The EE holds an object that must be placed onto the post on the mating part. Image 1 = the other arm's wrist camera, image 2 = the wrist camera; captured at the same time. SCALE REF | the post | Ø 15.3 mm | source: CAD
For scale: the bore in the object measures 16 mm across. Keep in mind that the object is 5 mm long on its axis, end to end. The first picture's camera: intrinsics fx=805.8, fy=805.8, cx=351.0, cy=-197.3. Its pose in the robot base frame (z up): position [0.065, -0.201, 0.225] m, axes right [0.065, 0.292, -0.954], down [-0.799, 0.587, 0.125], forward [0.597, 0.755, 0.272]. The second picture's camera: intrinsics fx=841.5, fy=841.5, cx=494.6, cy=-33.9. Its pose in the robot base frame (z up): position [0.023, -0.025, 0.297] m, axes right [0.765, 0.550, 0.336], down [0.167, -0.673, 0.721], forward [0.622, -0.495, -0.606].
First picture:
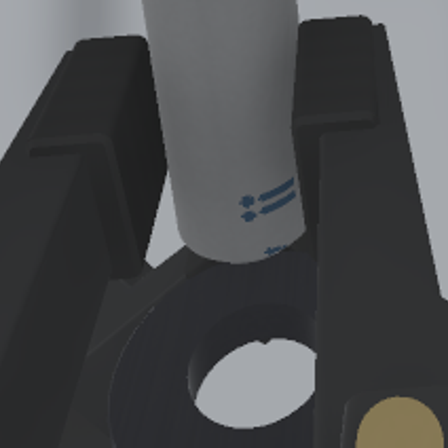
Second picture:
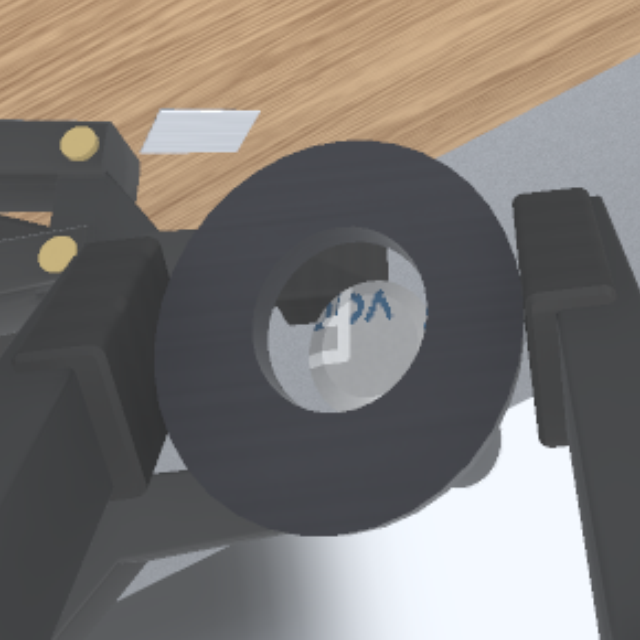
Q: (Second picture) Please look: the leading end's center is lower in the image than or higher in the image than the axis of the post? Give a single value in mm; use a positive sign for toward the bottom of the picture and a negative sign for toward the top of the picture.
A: 1.5
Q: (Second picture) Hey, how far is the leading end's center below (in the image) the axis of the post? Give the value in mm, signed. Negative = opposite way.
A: 1.5
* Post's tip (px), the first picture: [251, 223]
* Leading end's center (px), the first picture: [257, 360]
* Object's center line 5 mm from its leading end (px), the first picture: [262, 395]
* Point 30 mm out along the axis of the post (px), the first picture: [281, 445]
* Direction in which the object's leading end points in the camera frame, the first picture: [-0.09, -0.97, -0.21]
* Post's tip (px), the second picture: [370, 344]
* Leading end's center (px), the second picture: [350, 325]
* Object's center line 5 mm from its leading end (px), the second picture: [340, 315]
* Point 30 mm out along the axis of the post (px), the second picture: [312, 283]
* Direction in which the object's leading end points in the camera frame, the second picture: [0.04, 0.55, 0.83]
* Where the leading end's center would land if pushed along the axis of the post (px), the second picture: [381, 358]
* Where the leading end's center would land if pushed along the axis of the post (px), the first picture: [237, 215]
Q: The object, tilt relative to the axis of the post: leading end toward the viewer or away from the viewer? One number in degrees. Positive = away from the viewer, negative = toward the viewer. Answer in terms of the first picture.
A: 0
